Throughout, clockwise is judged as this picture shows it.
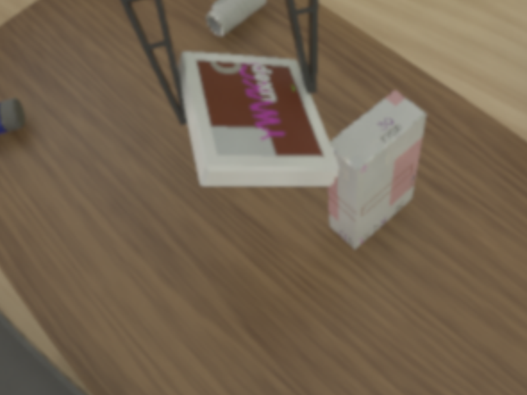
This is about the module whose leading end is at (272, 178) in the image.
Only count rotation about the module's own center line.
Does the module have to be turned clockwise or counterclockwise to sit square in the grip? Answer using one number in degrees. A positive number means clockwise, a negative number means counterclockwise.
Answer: -23
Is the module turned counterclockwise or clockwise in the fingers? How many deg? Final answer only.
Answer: Clockwise, 23°
